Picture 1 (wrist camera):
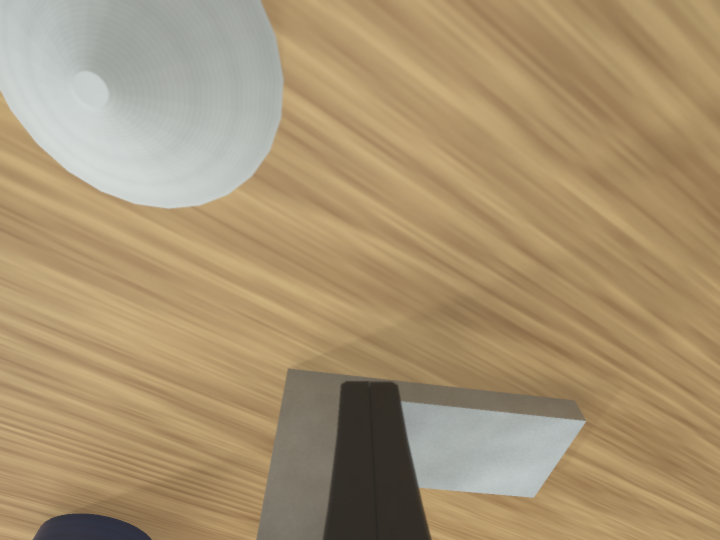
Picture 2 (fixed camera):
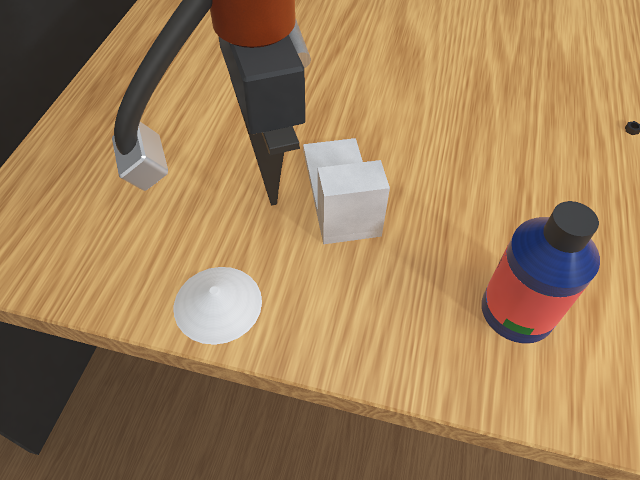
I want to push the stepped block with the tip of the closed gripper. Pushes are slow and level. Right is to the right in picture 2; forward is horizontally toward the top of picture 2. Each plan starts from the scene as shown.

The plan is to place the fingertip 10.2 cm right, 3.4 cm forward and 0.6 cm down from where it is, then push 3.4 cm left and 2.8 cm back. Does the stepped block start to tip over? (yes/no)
no

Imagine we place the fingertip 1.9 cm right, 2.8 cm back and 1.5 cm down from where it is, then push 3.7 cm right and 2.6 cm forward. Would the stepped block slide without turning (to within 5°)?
No.

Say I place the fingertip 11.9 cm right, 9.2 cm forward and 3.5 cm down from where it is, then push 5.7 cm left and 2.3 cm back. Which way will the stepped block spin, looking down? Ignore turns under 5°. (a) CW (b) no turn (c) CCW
c

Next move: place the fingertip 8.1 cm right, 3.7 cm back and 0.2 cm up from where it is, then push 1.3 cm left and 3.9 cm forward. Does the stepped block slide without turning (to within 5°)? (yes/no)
yes

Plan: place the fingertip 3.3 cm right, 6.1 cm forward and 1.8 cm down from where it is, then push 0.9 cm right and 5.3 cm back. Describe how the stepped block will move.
It slides, and turns counterclockwise by about 20° (seen from above).

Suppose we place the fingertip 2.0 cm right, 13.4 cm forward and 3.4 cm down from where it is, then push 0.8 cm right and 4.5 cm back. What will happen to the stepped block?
It slides along with almost no turn.

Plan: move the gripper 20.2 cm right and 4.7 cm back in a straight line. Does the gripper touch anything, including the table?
Yes

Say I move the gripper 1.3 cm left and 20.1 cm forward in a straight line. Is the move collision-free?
Yes

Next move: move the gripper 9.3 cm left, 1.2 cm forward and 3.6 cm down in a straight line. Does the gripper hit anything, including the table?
No.
